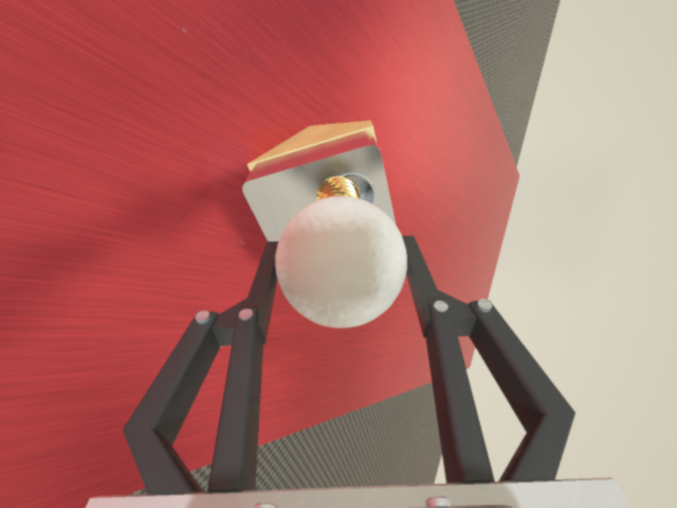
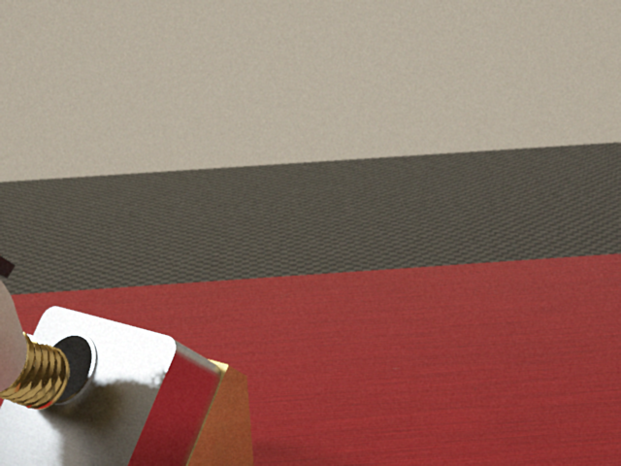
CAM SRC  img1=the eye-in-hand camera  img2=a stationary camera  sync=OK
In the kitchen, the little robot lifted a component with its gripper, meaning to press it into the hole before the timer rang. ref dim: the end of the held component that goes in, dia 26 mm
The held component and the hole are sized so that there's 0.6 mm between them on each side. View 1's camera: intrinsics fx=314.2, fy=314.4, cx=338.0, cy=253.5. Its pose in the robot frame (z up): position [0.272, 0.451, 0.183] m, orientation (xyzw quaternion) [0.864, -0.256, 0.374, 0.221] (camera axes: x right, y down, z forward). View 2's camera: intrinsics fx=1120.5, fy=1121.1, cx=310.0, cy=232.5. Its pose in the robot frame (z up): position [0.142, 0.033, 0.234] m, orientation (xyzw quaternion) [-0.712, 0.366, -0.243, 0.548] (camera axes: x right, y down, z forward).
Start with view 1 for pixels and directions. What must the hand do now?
Swing the component's rear end 3.7° closer to the camera, pivoting on its leading end. Move the component 7.7 mm right and 3.9 mm farther from the camera. Then push it straight in.
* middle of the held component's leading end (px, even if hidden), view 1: (338, 195)
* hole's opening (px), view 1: (351, 197)
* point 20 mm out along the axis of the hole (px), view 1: (354, 213)
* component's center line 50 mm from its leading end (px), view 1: (340, 248)
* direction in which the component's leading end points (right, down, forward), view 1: [-0.02, -0.64, 0.77]
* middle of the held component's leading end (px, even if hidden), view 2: (45, 379)
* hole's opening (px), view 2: (65, 367)
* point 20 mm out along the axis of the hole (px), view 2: (30, 349)
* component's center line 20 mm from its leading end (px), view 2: (10, 364)
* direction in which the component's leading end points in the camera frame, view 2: [0.47, 0.38, 0.80]
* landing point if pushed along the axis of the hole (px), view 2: (49, 381)
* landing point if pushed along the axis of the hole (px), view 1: (338, 193)
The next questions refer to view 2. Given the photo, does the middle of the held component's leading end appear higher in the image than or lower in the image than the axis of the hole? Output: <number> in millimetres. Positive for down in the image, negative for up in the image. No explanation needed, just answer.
7.4
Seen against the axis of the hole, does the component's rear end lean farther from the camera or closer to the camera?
closer
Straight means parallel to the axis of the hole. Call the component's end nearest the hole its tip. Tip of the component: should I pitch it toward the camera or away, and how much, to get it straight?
Toward, 3.6°
